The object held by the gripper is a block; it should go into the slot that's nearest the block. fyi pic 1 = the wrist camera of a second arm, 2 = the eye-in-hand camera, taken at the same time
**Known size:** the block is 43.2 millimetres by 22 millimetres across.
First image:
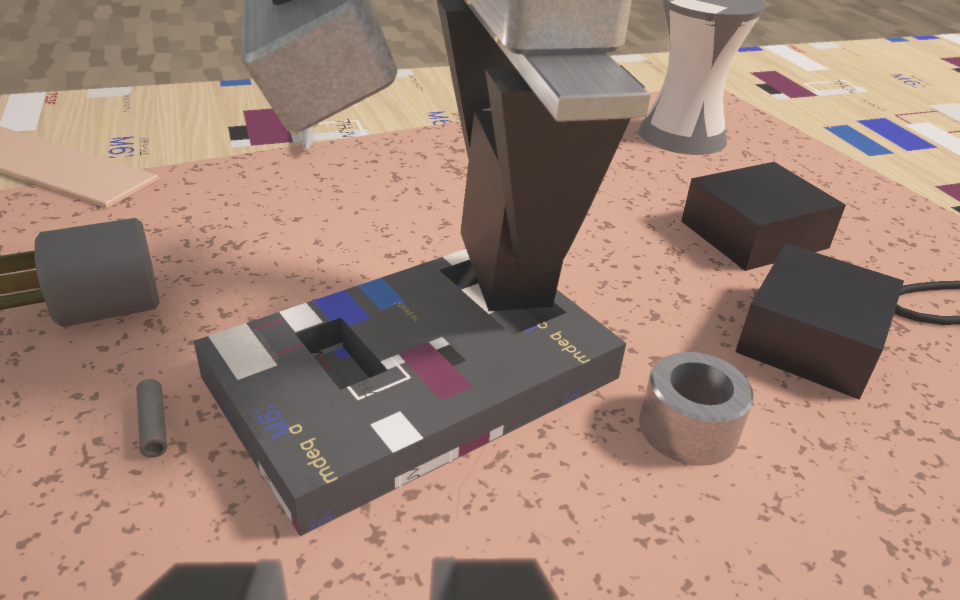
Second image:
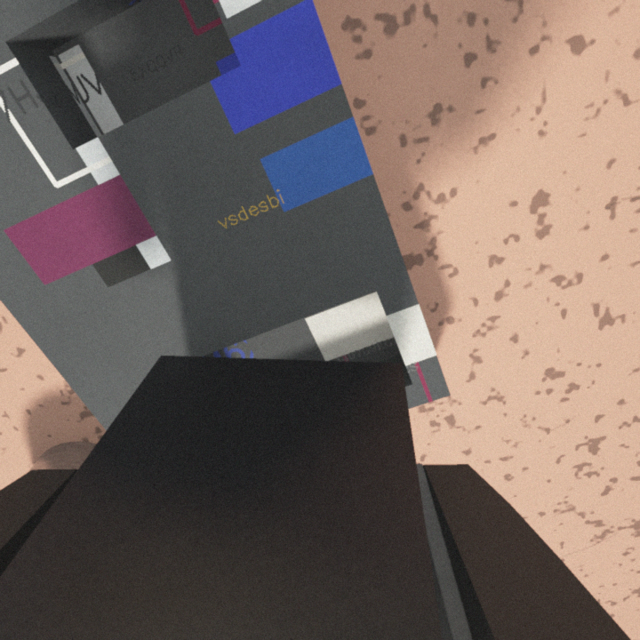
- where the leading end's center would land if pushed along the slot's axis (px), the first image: [502, 293]
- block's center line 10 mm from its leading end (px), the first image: [508, 245]
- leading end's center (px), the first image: [504, 268]
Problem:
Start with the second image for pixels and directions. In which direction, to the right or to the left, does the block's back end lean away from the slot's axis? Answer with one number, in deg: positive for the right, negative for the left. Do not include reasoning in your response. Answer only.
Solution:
-5
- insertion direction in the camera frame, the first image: [-0.05, 0.80, 0.59]
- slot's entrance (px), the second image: [294, 375]
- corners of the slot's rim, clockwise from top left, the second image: [174, 367], [376, 290], [412, 384], [227, 446]
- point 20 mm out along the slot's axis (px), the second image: [289, 440]
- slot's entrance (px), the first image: [501, 290]
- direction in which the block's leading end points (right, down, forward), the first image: [-0.11, 0.76, 0.65]
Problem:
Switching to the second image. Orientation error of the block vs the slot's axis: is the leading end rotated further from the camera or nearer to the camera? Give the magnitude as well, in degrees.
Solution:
nearer, 3 degrees
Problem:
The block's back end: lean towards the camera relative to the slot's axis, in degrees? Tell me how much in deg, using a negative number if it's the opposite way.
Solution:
-3
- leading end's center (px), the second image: [282, 407]
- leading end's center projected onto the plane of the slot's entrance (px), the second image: [286, 375]
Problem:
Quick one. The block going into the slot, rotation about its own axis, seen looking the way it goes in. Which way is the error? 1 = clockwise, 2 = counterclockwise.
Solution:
1
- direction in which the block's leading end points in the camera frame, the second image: [0.08, -0.48, 0.88]
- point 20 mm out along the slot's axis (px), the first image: [505, 243]
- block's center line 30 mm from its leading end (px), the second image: [246, 557]
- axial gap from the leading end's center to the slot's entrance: 10.9 mm
